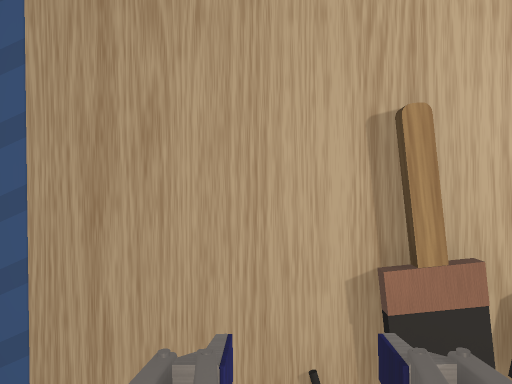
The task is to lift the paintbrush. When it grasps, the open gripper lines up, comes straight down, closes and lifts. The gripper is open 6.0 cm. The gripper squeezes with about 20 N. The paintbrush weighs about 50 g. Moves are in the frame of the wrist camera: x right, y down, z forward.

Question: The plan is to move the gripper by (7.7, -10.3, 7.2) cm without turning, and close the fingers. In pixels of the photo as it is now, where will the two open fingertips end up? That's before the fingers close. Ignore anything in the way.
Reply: (367, 134) and (469, 132)

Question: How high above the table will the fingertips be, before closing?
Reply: 0.8 cm

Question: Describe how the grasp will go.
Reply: It's held firmly, and lifts cleanly.

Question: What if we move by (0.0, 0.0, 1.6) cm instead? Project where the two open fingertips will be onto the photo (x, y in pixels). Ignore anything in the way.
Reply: (235, 342) and (367, 341)

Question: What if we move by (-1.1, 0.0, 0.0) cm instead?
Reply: (205, 356) and (350, 356)

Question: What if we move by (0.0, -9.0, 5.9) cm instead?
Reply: (239, 154) and (345, 153)

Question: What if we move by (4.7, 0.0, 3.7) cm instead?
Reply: (329, 326) and (448, 325)

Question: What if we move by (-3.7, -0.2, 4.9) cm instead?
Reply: (169, 315) and (280, 315)

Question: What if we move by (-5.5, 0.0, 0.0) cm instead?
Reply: (101, 356) and (244, 356)

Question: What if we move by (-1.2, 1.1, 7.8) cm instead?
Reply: (220, 321) and (318, 320)
